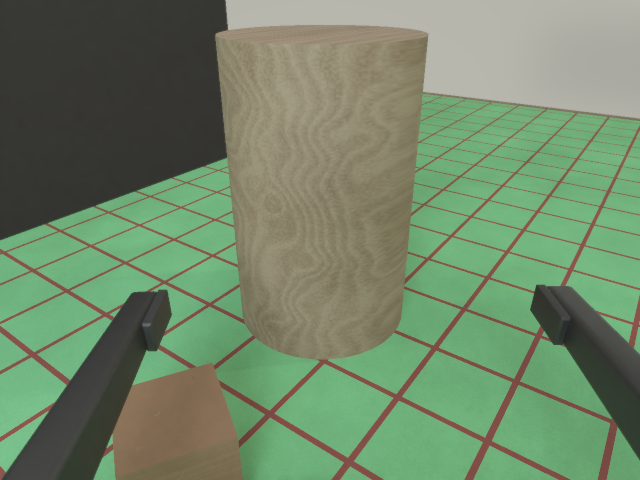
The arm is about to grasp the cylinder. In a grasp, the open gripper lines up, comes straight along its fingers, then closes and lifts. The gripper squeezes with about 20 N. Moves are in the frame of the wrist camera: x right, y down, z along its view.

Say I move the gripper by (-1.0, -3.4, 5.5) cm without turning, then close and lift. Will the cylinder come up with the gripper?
Yes

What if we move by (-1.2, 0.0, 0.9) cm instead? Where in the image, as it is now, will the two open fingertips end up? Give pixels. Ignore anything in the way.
(137, 297) and (475, 292)

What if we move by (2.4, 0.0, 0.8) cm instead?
(268, 298) and (608, 293)

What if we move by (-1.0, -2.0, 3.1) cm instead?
(169, 227) and (457, 224)

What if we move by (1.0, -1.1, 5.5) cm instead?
(245, 252) and (494, 249)
